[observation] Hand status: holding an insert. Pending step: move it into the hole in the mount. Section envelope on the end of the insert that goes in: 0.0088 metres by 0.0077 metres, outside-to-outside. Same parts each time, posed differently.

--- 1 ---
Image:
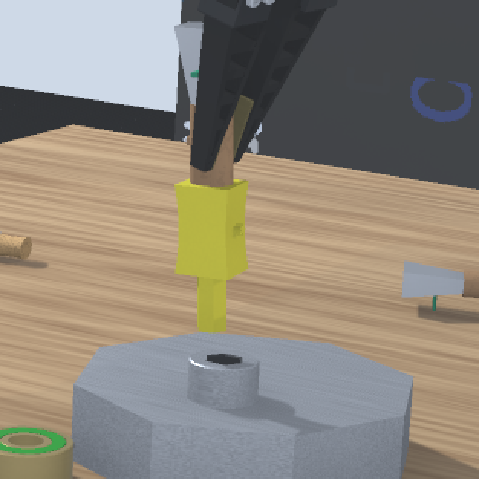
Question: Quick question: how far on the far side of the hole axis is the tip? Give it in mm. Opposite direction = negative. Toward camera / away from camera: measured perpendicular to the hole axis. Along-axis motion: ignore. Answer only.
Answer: 1.3
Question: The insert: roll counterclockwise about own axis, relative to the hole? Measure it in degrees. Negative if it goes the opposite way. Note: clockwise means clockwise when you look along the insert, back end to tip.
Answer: 5
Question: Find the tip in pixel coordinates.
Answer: [211, 328]
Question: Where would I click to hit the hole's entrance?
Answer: [224, 359]

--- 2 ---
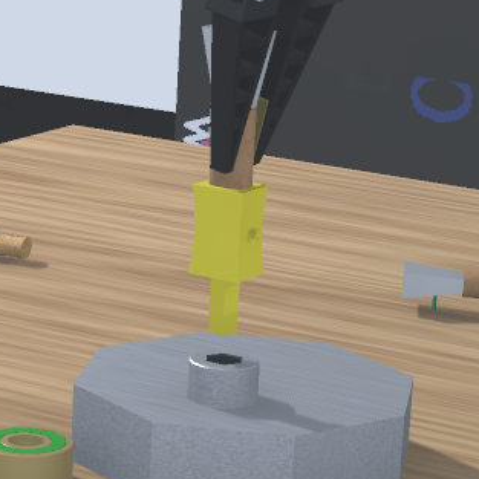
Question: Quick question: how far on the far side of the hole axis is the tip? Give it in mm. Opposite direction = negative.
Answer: 1.2
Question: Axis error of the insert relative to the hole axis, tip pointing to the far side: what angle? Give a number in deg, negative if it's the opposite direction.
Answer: 0
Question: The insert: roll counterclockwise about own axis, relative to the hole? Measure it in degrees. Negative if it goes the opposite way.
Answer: 0
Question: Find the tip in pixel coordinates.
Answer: [222, 331]
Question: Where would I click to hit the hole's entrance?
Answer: [224, 359]

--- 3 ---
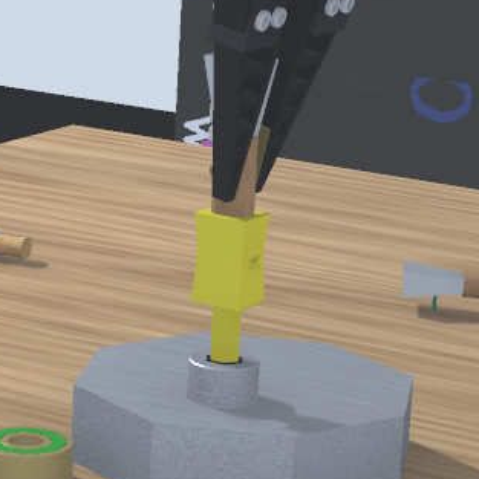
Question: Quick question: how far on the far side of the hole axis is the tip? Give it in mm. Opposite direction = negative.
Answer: 0.0
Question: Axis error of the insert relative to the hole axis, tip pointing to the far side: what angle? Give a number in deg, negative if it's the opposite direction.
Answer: 0
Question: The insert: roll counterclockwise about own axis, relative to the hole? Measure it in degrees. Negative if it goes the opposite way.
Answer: 0
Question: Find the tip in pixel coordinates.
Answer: [224, 358]
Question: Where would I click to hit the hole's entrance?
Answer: [224, 359]

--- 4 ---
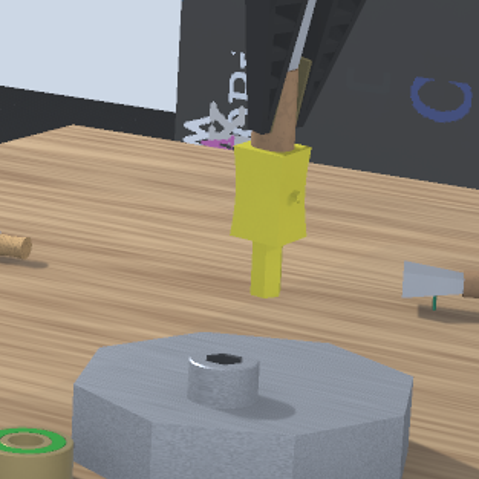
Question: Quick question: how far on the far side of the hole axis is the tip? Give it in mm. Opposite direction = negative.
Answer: -5.6
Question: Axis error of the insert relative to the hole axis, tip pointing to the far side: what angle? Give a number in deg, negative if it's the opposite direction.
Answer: 4
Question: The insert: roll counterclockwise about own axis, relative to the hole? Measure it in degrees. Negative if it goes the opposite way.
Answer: -6
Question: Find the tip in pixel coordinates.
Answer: [265, 293]
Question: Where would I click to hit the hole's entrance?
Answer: [224, 359]

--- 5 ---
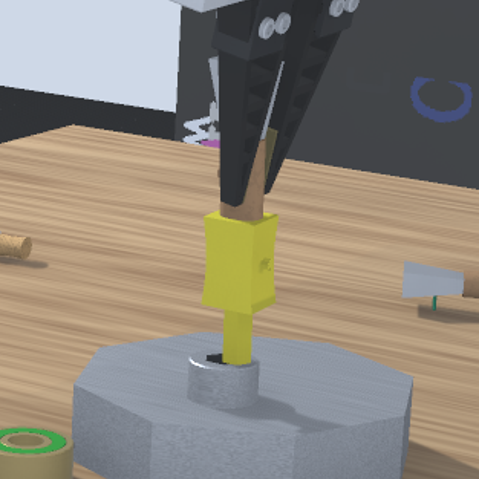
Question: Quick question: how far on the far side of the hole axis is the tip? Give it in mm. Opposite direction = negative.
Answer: -1.6
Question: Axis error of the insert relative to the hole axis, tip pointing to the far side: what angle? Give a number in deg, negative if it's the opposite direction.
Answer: 2
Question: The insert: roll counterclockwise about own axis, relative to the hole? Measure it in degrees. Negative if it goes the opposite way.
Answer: 0
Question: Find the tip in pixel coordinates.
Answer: [236, 360]
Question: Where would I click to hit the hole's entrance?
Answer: [224, 359]
